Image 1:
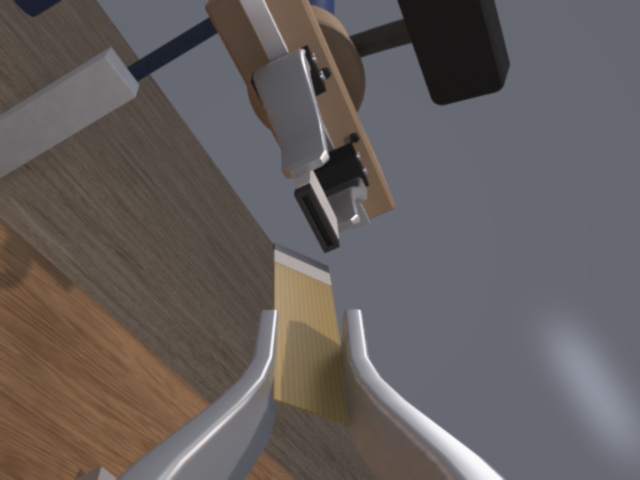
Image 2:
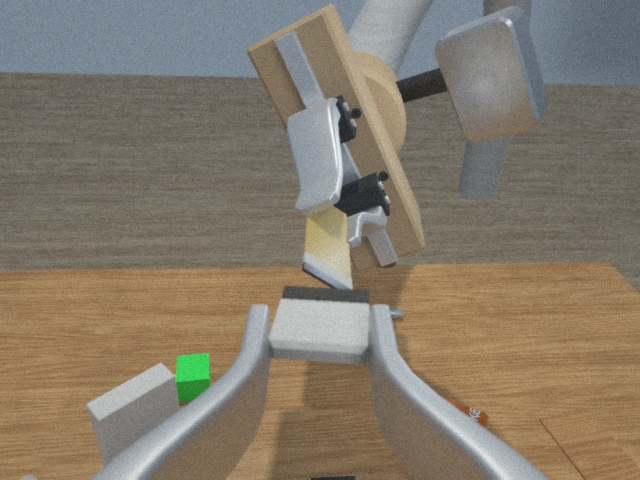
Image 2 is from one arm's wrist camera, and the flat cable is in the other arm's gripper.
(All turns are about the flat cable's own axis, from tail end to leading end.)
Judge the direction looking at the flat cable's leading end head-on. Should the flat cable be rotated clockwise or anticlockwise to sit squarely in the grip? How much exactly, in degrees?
30° clockwise
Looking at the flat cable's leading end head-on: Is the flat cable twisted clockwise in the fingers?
no
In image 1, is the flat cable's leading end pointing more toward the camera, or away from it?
away
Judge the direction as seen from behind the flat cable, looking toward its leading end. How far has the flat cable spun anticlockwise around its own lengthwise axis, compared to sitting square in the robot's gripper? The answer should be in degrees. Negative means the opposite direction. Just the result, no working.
-30
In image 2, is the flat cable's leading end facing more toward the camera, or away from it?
toward
